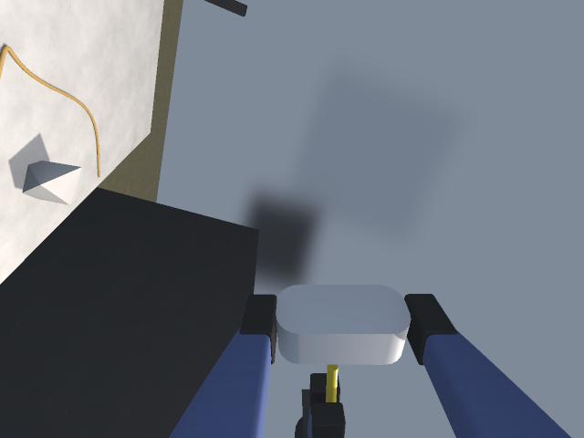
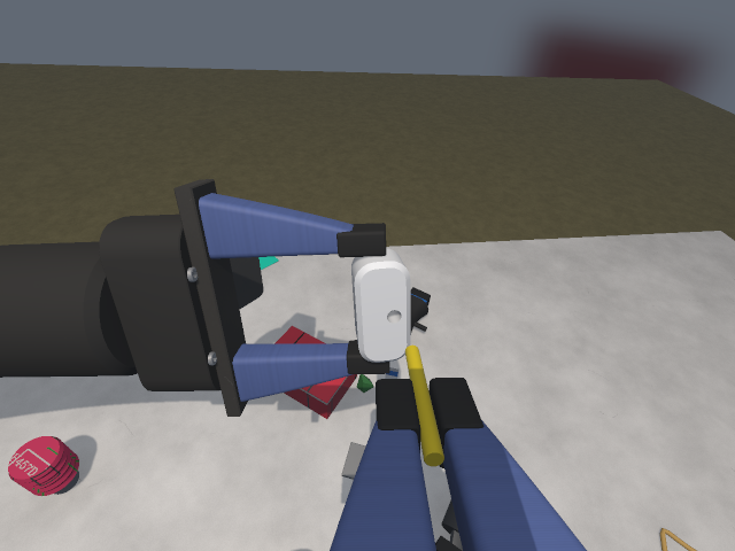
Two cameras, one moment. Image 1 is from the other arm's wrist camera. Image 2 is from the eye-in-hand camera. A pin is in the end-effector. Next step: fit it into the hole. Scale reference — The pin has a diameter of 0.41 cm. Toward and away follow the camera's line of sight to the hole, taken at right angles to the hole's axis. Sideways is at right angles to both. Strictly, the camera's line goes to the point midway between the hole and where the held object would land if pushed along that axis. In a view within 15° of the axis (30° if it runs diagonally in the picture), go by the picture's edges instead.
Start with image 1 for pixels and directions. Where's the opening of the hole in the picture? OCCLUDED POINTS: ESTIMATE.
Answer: (336, 332)
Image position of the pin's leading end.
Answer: (332, 365)
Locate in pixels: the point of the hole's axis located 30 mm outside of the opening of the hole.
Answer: (332, 381)
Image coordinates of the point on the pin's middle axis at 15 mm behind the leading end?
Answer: (331, 391)
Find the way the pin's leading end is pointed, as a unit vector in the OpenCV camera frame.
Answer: [-0.02, -0.90, -0.44]
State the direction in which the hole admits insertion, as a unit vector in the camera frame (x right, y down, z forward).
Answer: [-0.02, -0.85, -0.53]
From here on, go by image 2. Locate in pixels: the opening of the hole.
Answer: (394, 316)
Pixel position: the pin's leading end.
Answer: (412, 350)
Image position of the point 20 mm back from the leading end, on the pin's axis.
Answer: (421, 396)
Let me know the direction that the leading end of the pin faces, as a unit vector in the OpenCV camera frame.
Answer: [-0.01, -0.37, 0.93]
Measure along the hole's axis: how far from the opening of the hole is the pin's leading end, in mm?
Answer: 21.6 mm
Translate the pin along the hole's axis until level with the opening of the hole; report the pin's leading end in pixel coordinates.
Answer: (398, 316)
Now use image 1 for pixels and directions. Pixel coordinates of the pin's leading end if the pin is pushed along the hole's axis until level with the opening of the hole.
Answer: (335, 328)
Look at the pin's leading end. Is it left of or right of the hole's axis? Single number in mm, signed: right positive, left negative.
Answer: -0.3
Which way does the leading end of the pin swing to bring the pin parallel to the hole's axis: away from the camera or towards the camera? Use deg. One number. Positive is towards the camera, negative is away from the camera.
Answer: 6.0
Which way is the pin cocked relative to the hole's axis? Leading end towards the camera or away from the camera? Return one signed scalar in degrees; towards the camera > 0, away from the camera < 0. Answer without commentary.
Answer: -6.0
